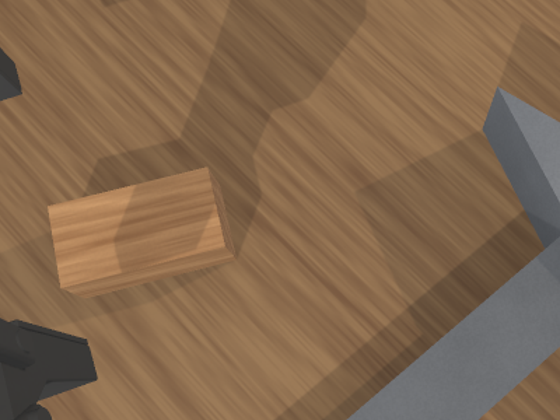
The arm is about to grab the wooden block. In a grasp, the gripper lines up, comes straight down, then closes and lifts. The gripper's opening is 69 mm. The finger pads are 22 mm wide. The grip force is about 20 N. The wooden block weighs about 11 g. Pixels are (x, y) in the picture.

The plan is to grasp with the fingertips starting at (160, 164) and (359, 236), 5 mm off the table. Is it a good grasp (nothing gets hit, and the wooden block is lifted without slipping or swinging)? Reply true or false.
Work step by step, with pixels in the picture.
Way in: clear.
The fingers overlap it by 10 mm from their tips.
They only catch its edge, so the first finger pushes it aside.
Answer: false
